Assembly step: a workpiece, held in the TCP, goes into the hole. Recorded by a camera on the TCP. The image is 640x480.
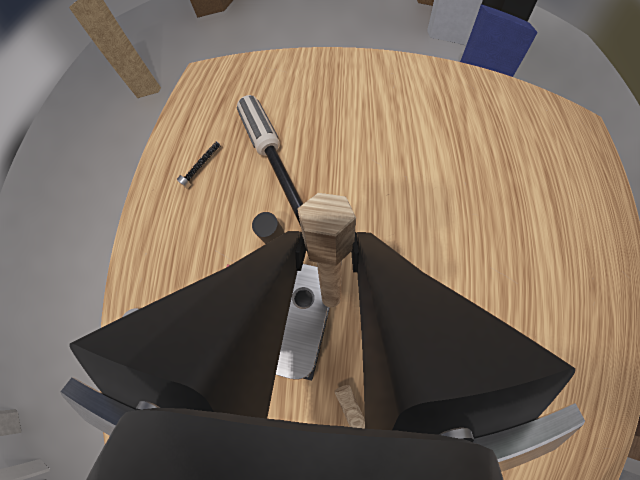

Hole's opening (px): (303, 297)
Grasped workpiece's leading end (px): (331, 298)
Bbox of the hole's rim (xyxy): [294, 289, 312, 306]
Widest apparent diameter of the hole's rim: 19 px
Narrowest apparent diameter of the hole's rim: 18 px
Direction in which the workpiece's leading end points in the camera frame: [0.06, 0.57, 0.82]
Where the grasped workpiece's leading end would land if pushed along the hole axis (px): (331, 300)
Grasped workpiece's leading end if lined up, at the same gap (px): (302, 296)
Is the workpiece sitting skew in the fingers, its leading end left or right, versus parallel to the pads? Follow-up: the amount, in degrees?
0.7 degrees right
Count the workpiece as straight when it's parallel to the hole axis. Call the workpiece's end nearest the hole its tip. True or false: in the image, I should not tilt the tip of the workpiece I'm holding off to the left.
False
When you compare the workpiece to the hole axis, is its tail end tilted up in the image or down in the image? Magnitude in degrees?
9.0 degrees up
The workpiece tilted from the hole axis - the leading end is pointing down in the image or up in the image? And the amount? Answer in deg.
9.0 degrees down
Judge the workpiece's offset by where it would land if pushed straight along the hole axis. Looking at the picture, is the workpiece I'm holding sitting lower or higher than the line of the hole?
lower
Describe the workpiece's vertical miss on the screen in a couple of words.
Too far down
